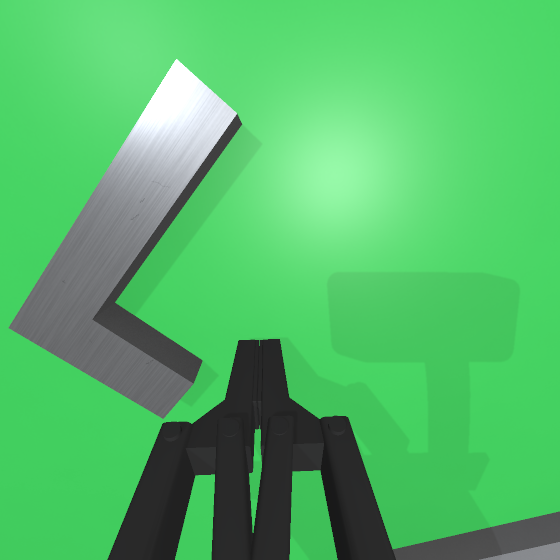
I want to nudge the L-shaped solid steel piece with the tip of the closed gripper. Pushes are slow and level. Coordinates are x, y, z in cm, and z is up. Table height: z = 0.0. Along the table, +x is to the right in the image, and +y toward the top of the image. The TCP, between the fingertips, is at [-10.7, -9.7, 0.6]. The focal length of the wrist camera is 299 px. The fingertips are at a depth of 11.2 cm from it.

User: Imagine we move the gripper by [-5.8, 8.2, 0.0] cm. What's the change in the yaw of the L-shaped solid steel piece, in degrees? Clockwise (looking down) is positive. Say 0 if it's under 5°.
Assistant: -44
